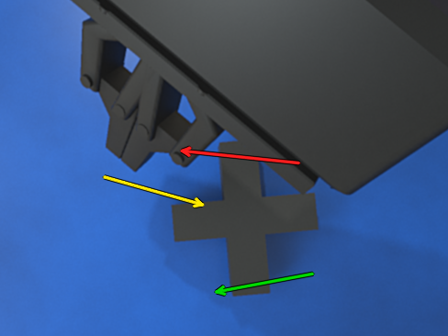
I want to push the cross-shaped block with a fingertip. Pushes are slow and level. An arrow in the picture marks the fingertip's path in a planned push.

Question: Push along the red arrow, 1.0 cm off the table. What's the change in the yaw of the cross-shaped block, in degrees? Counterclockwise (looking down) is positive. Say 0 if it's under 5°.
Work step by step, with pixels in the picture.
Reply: The push goes from (298, 163) to (182, 150).
In the picture, it goes mostly left.
The center of mass is at (242, 216).
The push's line passes above the center of mass.
Pushing left, above the center of mass, turns it counterclockwise.
Answer: 43
